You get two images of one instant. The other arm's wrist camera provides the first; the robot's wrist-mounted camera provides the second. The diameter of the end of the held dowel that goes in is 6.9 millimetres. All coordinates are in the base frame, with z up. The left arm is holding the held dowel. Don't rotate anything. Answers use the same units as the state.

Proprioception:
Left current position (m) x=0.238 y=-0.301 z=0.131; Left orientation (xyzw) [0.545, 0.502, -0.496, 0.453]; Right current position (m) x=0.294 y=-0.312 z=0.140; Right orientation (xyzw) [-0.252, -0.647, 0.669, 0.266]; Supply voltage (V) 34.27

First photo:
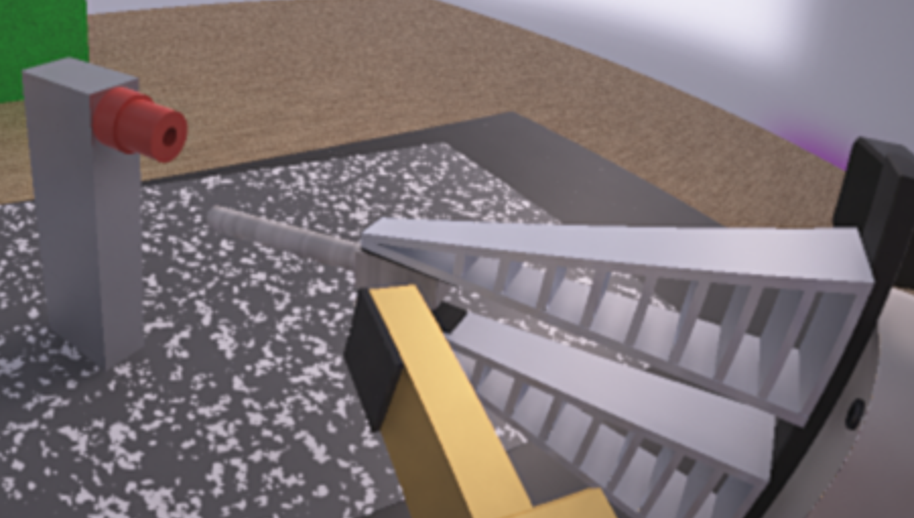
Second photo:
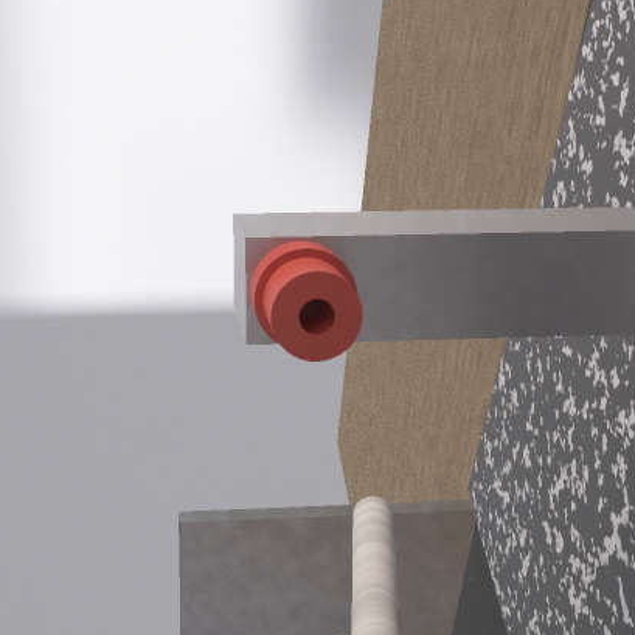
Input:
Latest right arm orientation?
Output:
[-0.252, -0.647, 0.669, 0.266]

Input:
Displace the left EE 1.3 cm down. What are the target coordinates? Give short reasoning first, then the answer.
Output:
Now at x=0.238 y=-0.301 z=0.131
Move by x=0.000 y=0.000 z=-0.013
x: 0.238 + 0.000 = 0.238
y: -0.301 + 0.000 = -0.301
z: 0.131 - 0.013 = 0.118
So: x=0.238 y=-0.301 z=0.118
